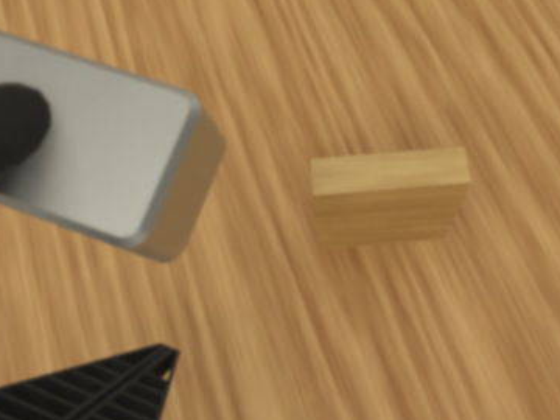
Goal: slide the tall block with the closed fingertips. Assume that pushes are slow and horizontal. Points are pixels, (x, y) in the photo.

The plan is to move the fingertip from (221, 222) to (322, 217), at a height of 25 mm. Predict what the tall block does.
It slides along with almost no turn.
